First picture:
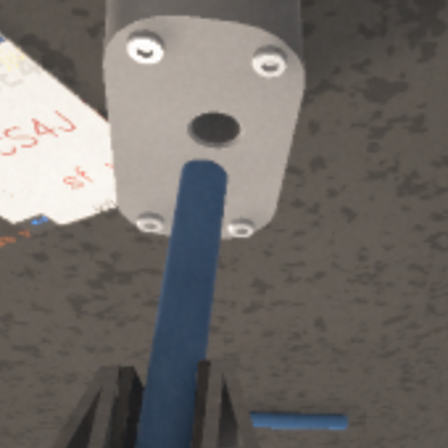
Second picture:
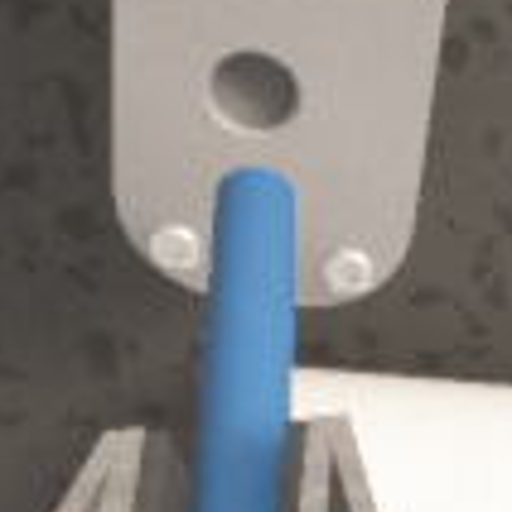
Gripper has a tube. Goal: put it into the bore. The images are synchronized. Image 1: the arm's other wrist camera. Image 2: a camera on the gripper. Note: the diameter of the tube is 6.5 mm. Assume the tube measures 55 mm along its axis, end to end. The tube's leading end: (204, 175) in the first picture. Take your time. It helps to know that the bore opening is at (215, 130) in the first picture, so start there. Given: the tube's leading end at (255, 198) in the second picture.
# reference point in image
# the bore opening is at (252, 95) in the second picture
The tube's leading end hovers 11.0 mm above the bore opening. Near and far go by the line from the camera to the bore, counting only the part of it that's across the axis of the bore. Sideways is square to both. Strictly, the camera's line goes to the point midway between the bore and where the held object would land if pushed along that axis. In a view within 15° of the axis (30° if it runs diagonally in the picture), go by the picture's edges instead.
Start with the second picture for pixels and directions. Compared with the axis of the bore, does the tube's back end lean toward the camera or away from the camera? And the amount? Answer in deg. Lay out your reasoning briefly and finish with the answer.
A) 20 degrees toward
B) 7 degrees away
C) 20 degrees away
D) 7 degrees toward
Leading end at (255, 198)
30 mm back along its center line: (243, 467)
If it were straight, that would be at (194, 419)
The difference has a component of 39.6 px away from the camera
At about 11.21 px/mm, that's 39.6 / 11.21 = 3.5 mm
Its back end leans asin(3.5 / 30) = 7° that way, so its leading end points toward the camera
Final answer: B

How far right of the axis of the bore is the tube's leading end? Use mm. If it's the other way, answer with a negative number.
2.6

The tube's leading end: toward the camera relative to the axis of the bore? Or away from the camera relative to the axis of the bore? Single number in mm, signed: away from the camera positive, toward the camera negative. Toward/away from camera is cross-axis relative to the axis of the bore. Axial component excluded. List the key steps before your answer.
The second picture: leading end at (255, 198), bore at (252, 95)
The first picture: leading end at (204, 175), bore at (215, 130)
Let g be the gap along the axis, d the offset away from the second picture's camera, and s the offset to the right in the second picture
s ≈ 2.6 mm
In the second picture it looks 8.1 mm out along the axis: 0.46 g + 0.89 d - 0.02 s = 8.1
In the first picture it looks 6.2 mm out along the axis: 0.79 g - 0.6 d - 0.15 s = 6.2
Solving: g = 11.0 mm, d = 3.5 mm
Final answer: 3.5

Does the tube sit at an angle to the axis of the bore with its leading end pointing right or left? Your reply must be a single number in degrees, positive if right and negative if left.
-8
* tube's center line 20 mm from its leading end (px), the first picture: (187, 290)
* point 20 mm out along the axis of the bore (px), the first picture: (216, 245)
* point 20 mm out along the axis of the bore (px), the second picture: (217, 208)
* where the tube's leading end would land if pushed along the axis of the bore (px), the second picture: (271, 137)
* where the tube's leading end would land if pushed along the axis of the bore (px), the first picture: (204, 112)

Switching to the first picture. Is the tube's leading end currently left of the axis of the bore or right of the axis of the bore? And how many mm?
1.7 mm left

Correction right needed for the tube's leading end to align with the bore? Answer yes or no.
yes
